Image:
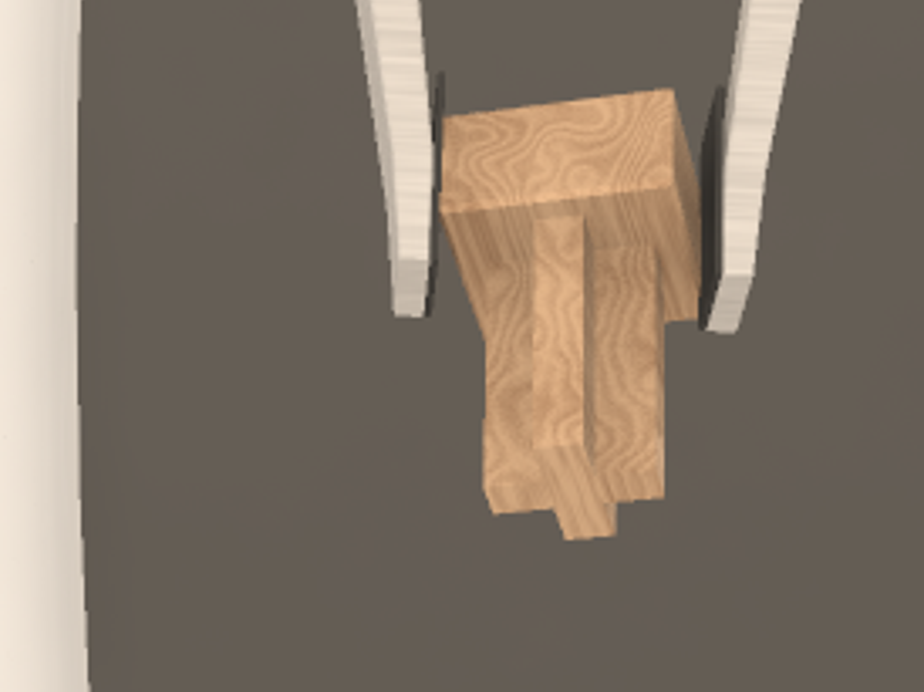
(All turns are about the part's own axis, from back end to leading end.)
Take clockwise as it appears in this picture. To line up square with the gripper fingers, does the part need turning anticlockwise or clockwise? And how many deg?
Clockwise, 16°
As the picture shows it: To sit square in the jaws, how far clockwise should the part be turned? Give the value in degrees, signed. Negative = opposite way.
16
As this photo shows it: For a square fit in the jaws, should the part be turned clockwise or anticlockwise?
Clockwise
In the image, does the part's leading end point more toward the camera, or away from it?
Toward
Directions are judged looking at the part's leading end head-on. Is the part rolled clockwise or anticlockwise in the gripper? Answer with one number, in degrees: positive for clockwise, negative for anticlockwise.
-16
